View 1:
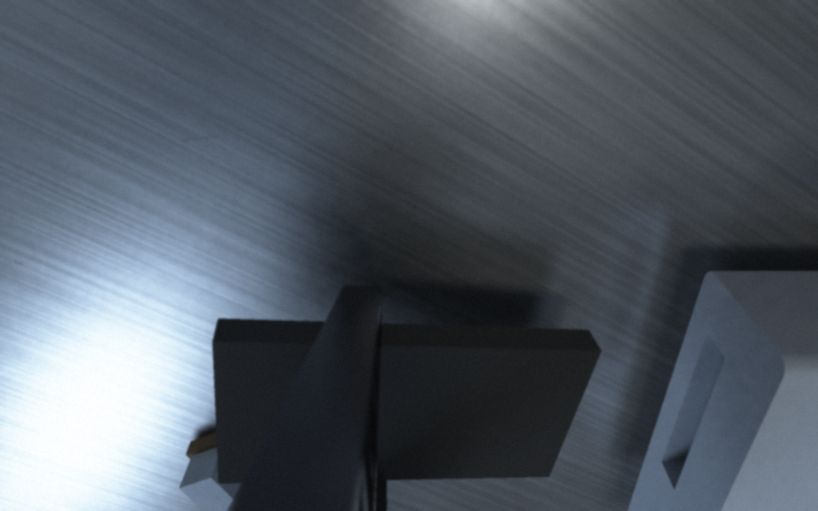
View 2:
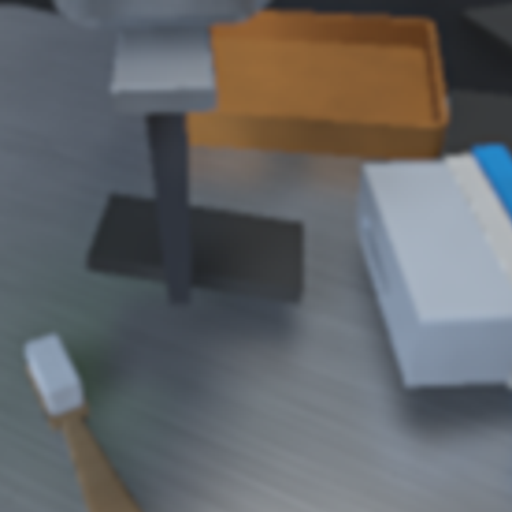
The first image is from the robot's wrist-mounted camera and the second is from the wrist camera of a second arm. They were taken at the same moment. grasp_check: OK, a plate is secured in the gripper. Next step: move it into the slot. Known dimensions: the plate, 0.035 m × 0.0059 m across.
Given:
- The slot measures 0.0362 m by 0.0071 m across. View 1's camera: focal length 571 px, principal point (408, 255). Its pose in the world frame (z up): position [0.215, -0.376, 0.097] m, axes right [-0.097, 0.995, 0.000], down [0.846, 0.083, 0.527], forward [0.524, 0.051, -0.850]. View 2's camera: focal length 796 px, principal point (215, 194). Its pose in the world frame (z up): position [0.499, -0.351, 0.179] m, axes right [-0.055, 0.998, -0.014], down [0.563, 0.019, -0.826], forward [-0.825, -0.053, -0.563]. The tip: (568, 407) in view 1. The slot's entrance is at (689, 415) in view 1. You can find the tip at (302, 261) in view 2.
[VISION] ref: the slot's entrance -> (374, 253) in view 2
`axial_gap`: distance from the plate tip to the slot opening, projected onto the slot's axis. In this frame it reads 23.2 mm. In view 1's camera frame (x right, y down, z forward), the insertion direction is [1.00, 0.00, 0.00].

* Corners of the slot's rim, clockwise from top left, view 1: (707, 332), (725, 358), (674, 490), (661, 461)
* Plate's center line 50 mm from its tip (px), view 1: (314, 406)
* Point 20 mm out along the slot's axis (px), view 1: (587, 415)
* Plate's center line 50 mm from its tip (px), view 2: (150, 237)
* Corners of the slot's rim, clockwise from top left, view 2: (364, 211), (388, 281), (386, 299), (362, 228)
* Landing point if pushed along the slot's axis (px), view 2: (374, 258)
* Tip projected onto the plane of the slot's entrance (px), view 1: (685, 407)

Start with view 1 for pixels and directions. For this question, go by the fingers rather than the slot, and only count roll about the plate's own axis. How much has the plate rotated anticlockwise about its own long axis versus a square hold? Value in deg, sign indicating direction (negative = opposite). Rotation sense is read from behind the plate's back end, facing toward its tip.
-1

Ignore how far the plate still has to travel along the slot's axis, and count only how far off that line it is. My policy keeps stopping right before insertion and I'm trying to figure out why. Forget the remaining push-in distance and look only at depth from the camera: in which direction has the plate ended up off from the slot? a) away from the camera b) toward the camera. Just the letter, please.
a

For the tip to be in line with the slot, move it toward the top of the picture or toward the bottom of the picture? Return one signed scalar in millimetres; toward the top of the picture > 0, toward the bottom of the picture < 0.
-1.6

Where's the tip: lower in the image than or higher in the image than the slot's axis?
Higher

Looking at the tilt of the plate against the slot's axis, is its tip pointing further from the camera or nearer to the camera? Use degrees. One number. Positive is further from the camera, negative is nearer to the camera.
+11

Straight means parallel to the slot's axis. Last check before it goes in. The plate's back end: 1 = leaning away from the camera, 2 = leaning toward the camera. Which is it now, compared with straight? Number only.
2

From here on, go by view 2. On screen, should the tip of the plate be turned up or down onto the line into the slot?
up

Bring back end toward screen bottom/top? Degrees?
Toward screen bottom, 11°

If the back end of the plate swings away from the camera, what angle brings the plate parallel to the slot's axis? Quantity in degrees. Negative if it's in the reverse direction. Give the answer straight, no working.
-2
